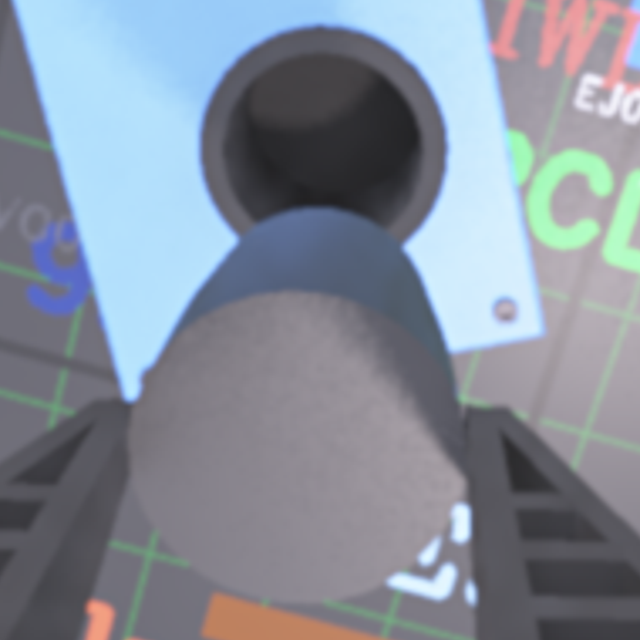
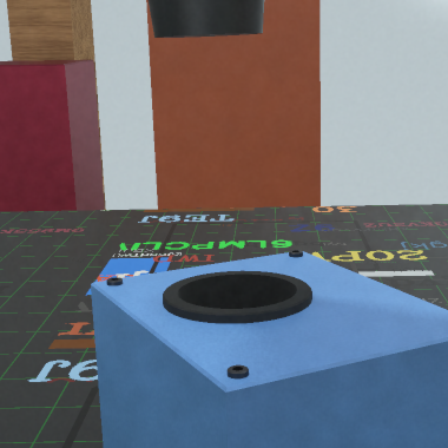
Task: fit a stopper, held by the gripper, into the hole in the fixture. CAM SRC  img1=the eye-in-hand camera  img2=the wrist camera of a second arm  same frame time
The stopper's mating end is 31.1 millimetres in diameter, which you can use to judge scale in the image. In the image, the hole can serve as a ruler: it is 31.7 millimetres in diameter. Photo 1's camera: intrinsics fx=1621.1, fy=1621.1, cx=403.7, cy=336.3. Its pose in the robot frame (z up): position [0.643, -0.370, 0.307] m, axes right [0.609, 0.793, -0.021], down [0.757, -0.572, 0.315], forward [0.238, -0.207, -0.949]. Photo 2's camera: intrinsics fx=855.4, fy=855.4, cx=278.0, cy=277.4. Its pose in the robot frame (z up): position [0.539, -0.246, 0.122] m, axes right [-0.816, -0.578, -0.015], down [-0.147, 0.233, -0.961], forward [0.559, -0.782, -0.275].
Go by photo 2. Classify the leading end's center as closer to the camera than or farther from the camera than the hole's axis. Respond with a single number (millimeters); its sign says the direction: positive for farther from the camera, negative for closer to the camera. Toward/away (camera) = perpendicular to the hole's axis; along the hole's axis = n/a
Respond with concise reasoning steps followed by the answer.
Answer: Photo 2: leading end at [208, 35], hole at [237, 290]
Photo 1: leading end at [318, 316], hole at [323, 153]
Let g be the gap along the axis, d the offset away from photo 2's camera, and s the offset to the right in photo 2
s ≈ -5.2 mm
In photo 2 it looks 63.9 mm out along the axis: 0.96 g + 0.29 d = 63.9
In photo 1 it looks 18.7 mm out along the axis: 0.22 g + 0.97 d + 0.09 s = 18.7
Solving: g = 65.0 mm, d = 5.0 mm
Final answer: 5.0
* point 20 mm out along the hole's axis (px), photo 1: [313, 182]
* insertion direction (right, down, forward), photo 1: [0.02, -0.31, 0.95]
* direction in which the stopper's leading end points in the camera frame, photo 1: [0.00, -0.34, 0.94]
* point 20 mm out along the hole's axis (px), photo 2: [235, 216]
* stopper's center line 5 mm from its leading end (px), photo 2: [207, 14]
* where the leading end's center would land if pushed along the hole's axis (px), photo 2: [217, 285]
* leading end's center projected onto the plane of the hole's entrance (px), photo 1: [348, 192]
